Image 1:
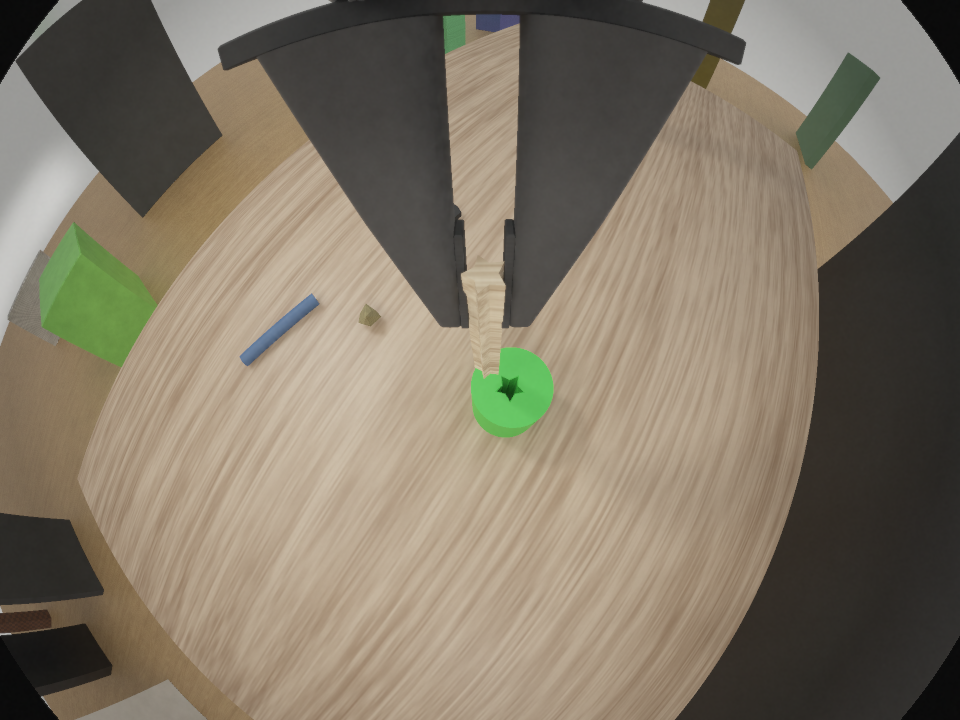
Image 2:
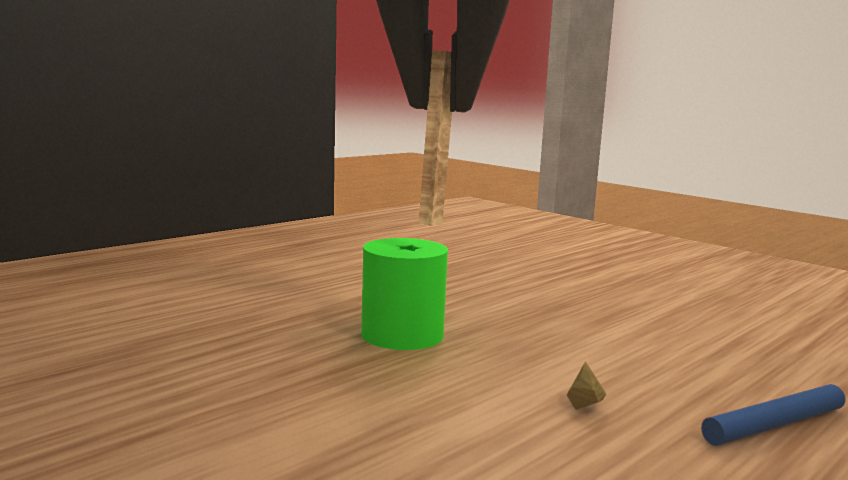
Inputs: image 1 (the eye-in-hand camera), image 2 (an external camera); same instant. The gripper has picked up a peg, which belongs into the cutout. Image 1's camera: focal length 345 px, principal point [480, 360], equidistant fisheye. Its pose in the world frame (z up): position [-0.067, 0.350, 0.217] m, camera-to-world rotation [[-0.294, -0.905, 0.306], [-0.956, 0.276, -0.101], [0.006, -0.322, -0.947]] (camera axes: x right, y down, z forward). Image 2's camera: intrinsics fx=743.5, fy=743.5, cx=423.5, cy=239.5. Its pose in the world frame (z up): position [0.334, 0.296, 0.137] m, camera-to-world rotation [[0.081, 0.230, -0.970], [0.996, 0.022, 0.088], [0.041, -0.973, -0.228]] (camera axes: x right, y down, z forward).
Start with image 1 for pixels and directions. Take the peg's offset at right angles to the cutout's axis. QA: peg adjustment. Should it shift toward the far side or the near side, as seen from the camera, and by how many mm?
Near side, 3 mm
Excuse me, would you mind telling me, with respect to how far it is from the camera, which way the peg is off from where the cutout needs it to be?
Too far from the camera
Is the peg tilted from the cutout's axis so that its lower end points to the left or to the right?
right
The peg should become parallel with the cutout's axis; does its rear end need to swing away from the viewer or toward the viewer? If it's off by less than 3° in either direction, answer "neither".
neither
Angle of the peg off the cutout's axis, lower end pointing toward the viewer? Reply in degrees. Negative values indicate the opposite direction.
-1
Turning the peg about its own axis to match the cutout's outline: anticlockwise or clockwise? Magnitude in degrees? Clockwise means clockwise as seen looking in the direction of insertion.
17° anticlockwise
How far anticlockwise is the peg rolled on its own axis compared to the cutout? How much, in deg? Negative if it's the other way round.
-17
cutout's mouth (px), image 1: [510, 387]
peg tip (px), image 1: [487, 367]
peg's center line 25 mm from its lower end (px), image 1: [487, 349]
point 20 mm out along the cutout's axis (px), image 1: [514, 376]
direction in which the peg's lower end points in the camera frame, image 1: [0.03, 0.31, 0.95]
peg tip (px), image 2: [429, 223]
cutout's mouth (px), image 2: [408, 247]
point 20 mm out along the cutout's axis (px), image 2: [409, 208]
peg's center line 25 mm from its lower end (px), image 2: [434, 173]
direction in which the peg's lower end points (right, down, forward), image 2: [-0.08, 0.97, 0.22]
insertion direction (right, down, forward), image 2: [-0.04, 0.97, 0.23]
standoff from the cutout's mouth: 15 mm
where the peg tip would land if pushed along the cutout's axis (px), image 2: [428, 252]
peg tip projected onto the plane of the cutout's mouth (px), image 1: [487, 375]
